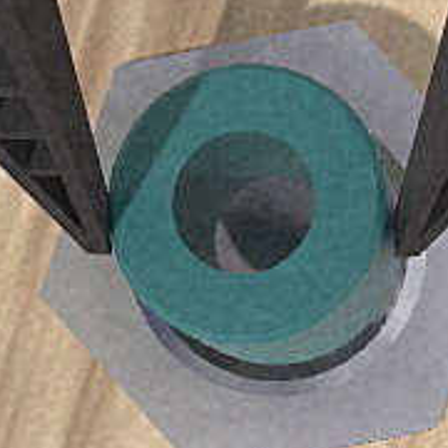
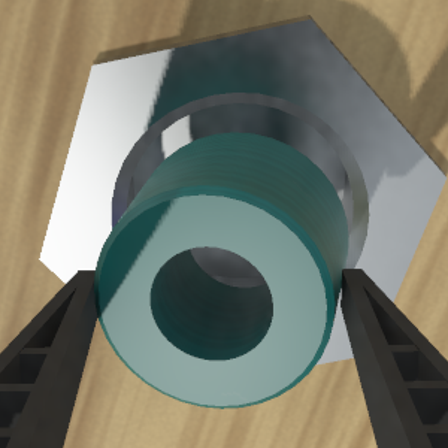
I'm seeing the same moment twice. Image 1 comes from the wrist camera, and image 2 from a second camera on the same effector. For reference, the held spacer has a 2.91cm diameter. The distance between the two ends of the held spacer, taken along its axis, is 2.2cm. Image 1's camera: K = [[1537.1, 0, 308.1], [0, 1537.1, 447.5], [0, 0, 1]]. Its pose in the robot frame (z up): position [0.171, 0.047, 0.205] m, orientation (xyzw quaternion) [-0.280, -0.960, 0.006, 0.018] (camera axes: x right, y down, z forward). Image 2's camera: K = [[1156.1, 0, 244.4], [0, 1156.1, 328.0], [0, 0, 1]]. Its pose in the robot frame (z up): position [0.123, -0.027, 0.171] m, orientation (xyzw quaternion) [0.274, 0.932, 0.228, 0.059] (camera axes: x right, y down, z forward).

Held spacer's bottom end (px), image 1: [277, 239]
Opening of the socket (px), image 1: [276, 247]
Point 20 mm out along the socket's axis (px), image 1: [278, 218]
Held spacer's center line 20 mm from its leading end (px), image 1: [246, 205]
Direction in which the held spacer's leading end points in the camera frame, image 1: [0.14, 0.04, 0.99]
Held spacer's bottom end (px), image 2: [241, 237]
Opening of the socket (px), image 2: [240, 219]
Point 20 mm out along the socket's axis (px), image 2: [242, 279]
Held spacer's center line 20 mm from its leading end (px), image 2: [214, 298]
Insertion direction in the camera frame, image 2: [-0.01, -0.46, 0.89]
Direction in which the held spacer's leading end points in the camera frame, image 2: [0.16, -0.43, 0.89]
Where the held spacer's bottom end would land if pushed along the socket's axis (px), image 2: [240, 219]
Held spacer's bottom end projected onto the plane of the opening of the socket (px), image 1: [277, 248]

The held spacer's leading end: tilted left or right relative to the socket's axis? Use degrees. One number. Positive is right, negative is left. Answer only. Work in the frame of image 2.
10

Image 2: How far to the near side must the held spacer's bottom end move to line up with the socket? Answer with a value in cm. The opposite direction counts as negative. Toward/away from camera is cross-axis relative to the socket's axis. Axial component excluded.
0.0

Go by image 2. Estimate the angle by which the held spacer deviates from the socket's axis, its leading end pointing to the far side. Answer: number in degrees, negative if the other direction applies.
1

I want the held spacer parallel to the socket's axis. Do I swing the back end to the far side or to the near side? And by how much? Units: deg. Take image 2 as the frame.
Far side, 1°

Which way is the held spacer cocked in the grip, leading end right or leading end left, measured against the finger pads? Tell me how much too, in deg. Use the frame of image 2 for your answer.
Right, 10°
